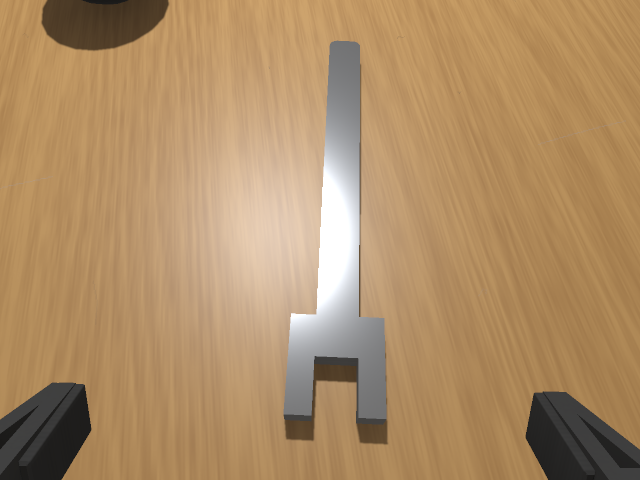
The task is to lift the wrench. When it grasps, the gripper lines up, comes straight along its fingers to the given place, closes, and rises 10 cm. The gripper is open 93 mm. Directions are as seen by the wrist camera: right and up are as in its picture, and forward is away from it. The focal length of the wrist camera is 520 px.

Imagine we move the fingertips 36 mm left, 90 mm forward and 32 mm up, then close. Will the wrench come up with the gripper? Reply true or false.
false

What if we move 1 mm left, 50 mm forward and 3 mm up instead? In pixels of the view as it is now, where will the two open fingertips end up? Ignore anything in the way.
[158, 345] and [460, 351]

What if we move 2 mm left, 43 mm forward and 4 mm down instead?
[145, 372] and [461, 378]

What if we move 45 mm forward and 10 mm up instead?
[156, 323] and [468, 329]
